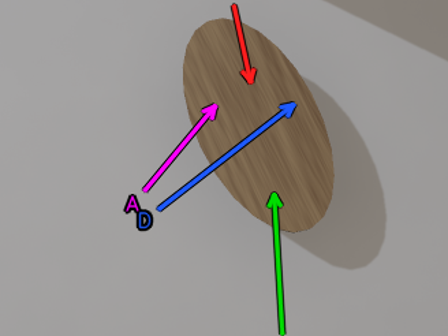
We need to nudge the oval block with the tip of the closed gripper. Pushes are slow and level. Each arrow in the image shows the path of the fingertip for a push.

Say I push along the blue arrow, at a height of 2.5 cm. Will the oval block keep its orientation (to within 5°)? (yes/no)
no
